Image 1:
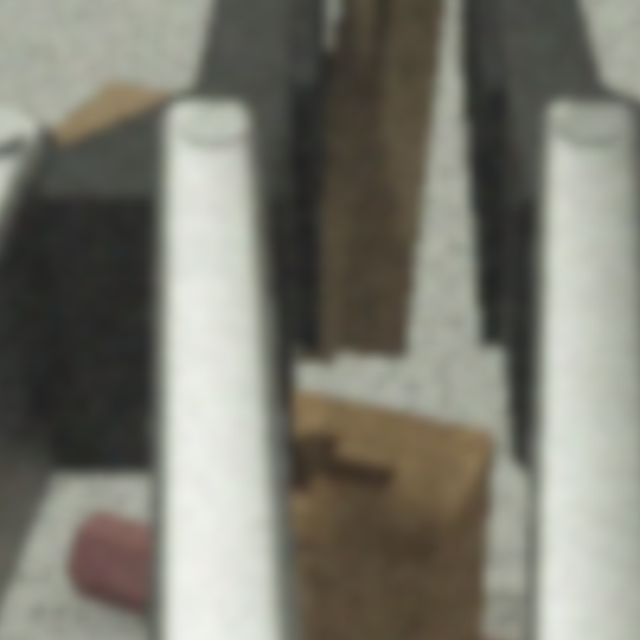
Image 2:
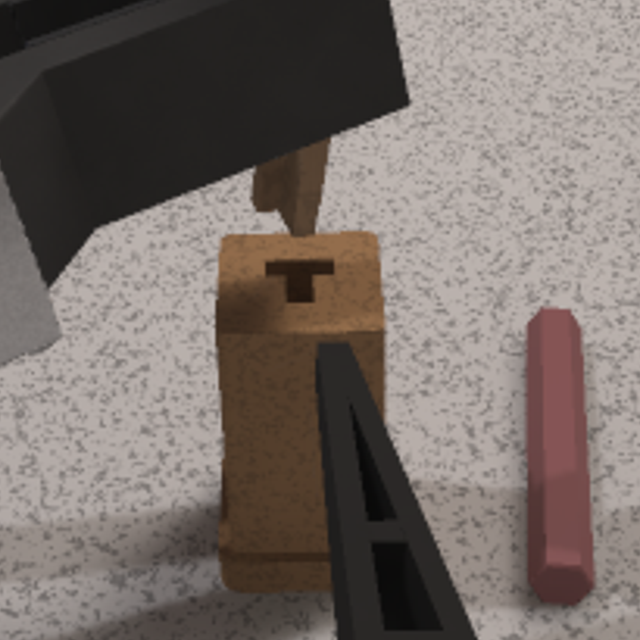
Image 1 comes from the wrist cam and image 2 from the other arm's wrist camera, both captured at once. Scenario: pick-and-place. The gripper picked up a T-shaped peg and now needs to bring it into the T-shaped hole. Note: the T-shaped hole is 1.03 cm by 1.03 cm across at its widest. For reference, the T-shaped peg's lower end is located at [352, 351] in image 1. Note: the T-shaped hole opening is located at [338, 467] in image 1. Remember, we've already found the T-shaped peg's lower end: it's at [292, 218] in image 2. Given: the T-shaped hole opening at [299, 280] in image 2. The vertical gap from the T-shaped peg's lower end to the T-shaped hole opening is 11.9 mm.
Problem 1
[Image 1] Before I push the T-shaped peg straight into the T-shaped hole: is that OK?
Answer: No. Swing the T-shaped peg's top 3 degrees left and 8 degrees toward the camera, pivoting on its tip. Turn it 18 degrees clockwise, as seen from its top. Shift the T-shaped peg 0.8 mm left and 0.9 mm away from the camera. Then guide it straight in.
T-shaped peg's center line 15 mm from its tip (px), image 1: [371, 187]
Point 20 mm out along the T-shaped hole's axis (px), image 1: [348, 262]
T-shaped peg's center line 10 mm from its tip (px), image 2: [300, 160]
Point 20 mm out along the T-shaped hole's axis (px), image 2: [295, 166]
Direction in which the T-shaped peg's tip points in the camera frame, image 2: [-0.09, 0.82, 0.56]
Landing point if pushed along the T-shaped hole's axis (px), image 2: [294, 284]
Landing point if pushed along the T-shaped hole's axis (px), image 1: [346, 473]

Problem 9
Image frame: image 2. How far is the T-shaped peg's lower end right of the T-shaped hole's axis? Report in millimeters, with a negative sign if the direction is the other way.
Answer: -0.7
